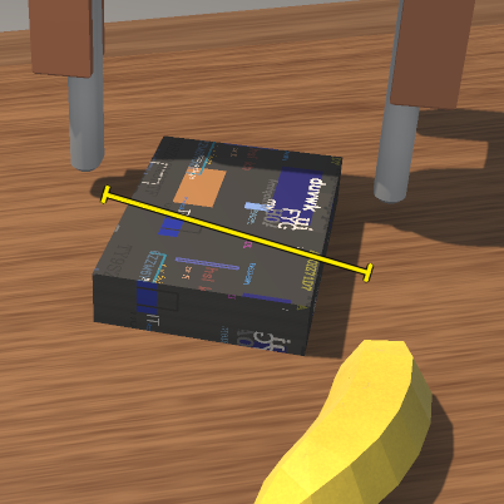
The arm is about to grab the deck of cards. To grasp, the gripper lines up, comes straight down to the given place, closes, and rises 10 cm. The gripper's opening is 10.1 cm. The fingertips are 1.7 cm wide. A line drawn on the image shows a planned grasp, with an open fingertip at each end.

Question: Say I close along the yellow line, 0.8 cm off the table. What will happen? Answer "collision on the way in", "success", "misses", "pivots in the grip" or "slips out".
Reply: success
